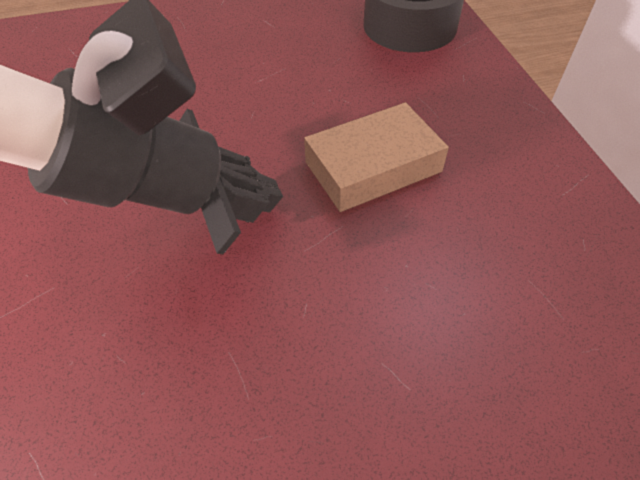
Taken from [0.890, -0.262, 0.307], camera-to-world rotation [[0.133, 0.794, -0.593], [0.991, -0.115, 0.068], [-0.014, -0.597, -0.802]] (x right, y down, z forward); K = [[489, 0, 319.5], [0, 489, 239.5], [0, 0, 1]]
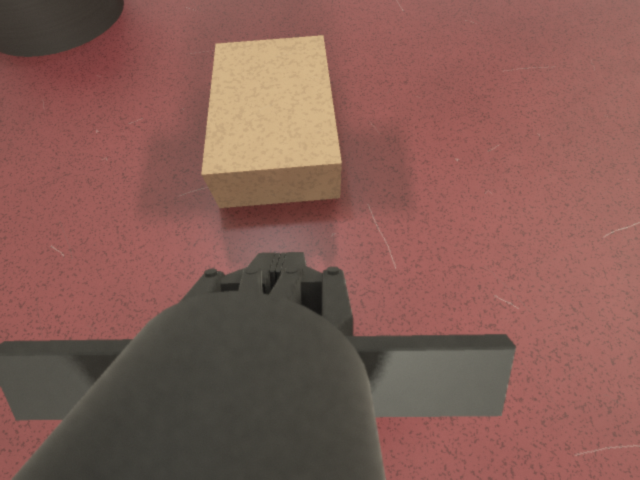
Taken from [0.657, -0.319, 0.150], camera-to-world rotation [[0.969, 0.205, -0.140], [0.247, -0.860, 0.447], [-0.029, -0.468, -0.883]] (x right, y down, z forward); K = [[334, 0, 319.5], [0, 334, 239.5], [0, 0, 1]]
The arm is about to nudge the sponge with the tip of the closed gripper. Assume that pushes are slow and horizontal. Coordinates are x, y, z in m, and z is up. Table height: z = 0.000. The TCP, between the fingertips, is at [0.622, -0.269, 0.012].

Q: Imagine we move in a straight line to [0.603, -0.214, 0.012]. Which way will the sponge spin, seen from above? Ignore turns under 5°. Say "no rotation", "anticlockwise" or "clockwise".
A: no rotation
